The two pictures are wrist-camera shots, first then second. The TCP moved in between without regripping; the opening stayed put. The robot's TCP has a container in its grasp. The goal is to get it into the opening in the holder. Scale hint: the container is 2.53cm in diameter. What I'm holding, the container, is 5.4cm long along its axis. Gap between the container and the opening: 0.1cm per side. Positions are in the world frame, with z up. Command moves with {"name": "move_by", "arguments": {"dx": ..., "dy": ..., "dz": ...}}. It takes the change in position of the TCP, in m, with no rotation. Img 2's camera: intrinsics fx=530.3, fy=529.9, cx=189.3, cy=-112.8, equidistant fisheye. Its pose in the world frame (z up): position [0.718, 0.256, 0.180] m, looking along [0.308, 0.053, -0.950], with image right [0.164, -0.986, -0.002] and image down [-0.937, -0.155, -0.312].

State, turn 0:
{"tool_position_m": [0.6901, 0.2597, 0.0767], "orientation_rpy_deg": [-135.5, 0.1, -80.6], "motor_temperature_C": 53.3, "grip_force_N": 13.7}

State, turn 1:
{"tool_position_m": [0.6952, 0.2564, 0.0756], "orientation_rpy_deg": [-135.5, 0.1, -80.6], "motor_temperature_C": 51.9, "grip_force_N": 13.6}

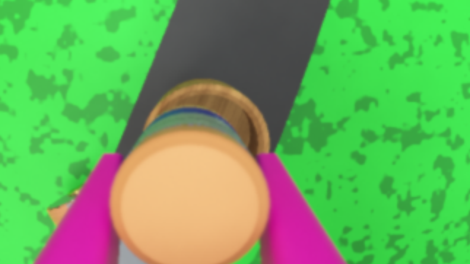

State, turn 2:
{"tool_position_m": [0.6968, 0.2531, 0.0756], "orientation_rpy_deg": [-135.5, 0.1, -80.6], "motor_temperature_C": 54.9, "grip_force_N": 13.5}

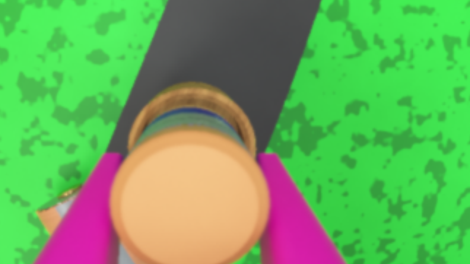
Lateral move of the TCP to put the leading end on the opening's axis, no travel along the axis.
{"name": "move_by", "arguments": {"dx": 0.0006, "dy": -0.0005, "dz": 0.0000}}

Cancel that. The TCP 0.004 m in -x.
{"name": "move_by", "arguments": {"dx": -0.0040, "dy": 0.0000, "dz": 0.0000}}
